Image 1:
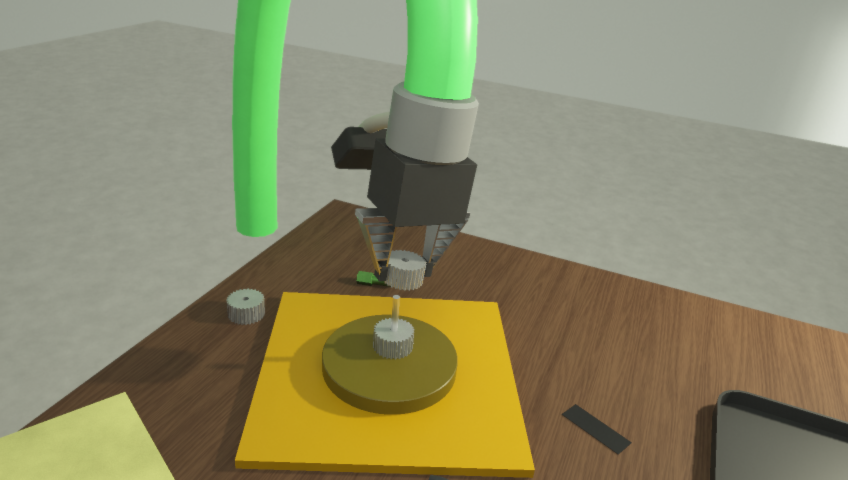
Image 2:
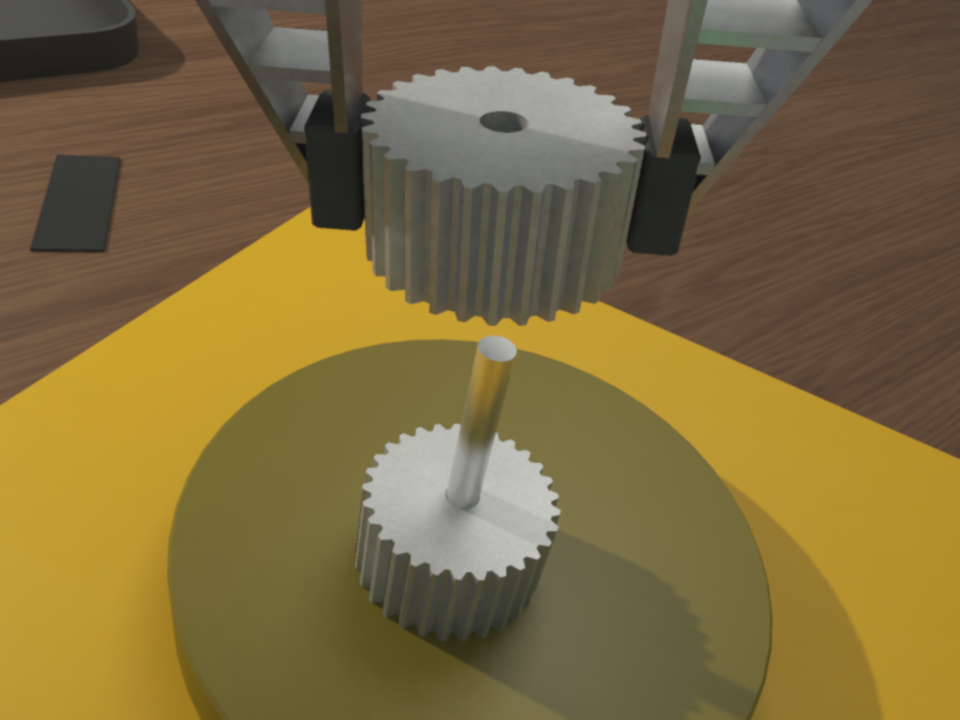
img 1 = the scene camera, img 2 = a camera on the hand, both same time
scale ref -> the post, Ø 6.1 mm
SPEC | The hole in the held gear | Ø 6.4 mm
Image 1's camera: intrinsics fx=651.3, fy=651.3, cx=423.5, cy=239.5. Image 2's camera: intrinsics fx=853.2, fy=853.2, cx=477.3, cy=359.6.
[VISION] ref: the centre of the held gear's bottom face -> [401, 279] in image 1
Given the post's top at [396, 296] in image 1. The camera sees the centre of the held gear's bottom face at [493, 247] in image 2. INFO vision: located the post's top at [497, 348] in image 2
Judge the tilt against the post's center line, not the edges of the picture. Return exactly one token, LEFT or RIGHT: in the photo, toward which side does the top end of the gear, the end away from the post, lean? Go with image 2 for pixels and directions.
LEFT
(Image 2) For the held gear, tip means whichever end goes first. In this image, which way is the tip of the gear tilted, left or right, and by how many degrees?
Right, 6 degrees
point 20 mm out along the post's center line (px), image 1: [397, 277]
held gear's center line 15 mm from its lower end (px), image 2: [501, 150]
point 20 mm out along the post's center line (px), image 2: [522, 240]
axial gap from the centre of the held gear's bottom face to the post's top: 18 mm
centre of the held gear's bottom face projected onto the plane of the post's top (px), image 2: [474, 342]
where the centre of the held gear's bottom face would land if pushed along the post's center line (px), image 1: [400, 296]
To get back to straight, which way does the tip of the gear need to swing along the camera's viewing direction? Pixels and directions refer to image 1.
Away from the camera
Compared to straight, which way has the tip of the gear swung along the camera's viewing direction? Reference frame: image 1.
Toward the camera
